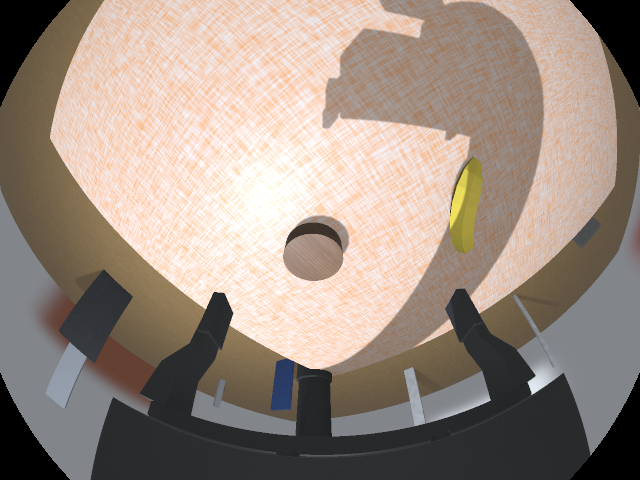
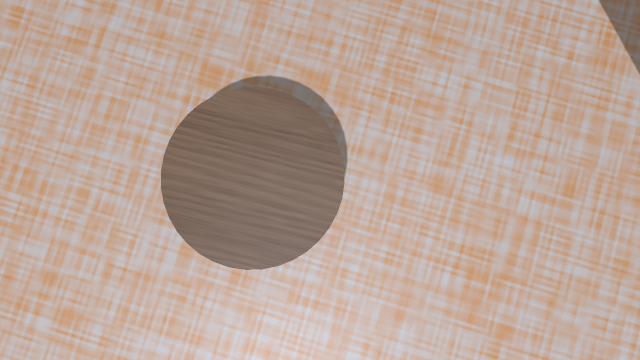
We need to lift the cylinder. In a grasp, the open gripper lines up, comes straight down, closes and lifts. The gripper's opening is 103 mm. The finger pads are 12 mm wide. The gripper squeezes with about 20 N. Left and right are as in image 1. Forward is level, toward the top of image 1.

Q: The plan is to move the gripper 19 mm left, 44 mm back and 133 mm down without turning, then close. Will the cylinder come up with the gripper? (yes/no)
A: no

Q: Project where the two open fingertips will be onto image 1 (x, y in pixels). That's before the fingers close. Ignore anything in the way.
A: (264, 231) and (362, 231)

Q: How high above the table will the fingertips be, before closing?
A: 14 mm

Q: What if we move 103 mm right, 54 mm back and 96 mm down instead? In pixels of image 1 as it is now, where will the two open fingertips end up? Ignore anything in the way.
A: (386, 261) and (470, 258)

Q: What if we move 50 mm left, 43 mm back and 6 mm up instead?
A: (180, 343) and (342, 359)
